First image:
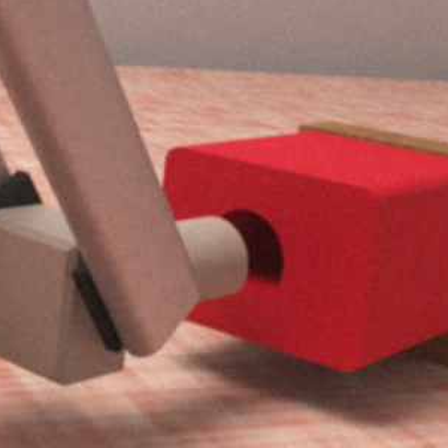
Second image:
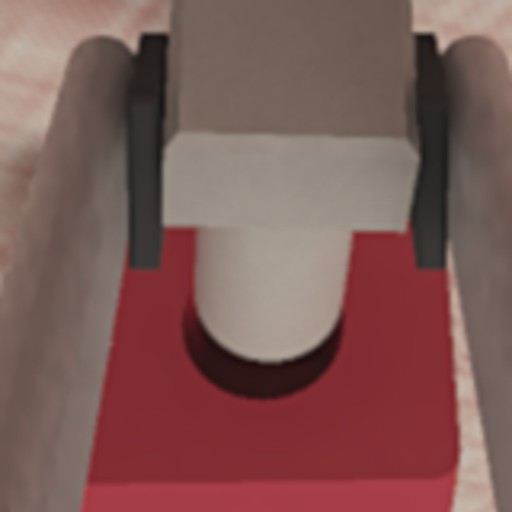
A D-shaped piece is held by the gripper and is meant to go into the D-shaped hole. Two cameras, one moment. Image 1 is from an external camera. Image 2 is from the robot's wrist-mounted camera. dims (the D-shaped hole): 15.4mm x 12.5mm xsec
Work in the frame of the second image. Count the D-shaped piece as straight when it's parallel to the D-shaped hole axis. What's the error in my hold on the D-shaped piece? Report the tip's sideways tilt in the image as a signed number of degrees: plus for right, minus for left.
-3°
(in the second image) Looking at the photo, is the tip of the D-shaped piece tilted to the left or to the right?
To the left.
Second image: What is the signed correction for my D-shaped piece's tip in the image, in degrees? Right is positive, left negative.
3°
